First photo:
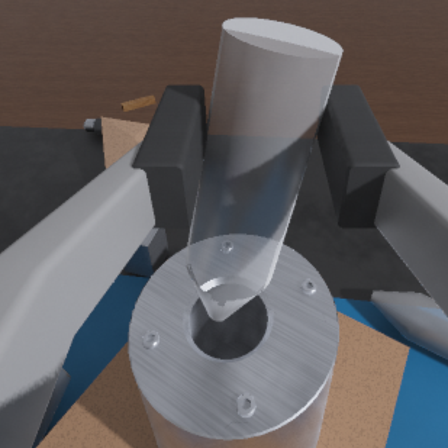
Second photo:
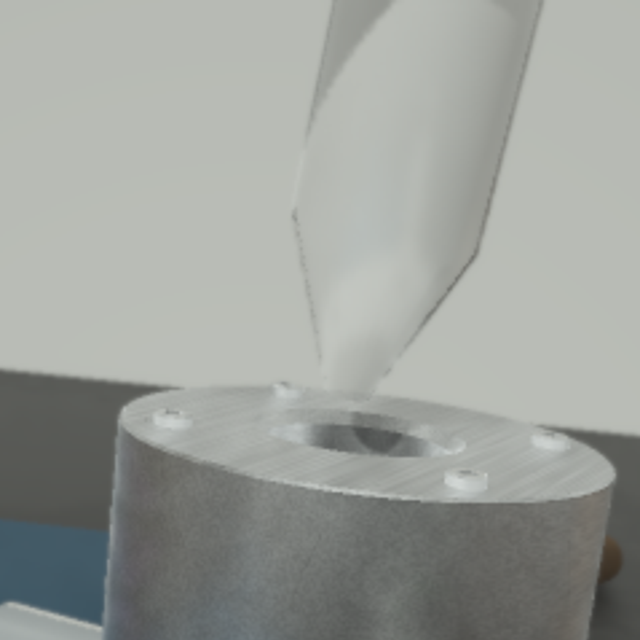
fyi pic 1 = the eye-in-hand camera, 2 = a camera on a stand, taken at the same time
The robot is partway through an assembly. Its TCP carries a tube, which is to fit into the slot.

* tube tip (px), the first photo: [218, 312]
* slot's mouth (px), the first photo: [228, 315]
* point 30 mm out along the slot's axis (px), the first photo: [224, 261]
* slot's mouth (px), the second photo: [359, 431]
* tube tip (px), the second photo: [347, 392]
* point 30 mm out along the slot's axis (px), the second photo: [383, 234]
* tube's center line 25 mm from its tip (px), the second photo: [383, 236]
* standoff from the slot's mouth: 5.4 mm
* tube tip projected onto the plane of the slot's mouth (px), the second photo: [343, 426]
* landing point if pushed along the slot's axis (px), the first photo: [218, 320]
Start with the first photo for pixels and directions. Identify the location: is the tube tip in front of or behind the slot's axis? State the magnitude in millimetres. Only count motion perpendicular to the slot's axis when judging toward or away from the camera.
in front, 1.6 mm
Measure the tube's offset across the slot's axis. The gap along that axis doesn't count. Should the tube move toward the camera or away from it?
away
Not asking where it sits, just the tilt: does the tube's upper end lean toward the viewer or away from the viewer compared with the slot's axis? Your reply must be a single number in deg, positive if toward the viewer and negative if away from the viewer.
-3
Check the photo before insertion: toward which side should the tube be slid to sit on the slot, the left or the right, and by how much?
The right, 3.6 mm
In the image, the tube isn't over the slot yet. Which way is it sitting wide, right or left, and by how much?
Left, 3.6 mm
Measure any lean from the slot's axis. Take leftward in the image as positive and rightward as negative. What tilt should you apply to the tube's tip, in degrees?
-12°
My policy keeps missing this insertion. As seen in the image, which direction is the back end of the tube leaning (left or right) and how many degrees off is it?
Right, 12 degrees
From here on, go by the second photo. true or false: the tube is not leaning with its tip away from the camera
false
